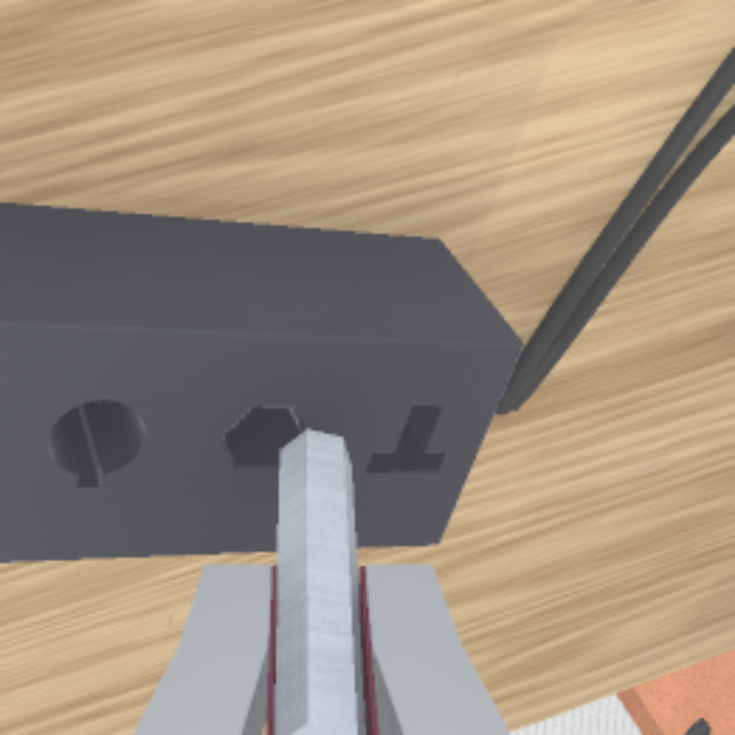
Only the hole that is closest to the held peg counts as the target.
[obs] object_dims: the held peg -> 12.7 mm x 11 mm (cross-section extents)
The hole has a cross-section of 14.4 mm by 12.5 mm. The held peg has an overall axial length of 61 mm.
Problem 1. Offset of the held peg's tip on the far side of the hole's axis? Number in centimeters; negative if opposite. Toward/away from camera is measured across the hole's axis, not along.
+0.51
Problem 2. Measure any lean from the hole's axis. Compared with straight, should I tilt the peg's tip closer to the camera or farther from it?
Closer to the camera.
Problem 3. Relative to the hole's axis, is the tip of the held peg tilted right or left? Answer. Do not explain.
Right
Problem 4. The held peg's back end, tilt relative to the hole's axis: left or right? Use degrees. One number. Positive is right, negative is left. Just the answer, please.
-15.8
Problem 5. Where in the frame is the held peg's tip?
(316, 458)
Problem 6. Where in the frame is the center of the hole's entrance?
(265, 439)
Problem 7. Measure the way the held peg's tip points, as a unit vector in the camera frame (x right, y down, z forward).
[-0.01, -0.59, 0.81]
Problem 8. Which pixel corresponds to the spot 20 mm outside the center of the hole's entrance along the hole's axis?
(302, 518)
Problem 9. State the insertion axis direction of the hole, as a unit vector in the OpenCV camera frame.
[-0.32, -0.61, 0.73]
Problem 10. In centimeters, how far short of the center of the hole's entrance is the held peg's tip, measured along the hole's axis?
0.43 cm
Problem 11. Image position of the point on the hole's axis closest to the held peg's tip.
(272, 455)
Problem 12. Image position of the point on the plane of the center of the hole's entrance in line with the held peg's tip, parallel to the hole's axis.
(308, 442)
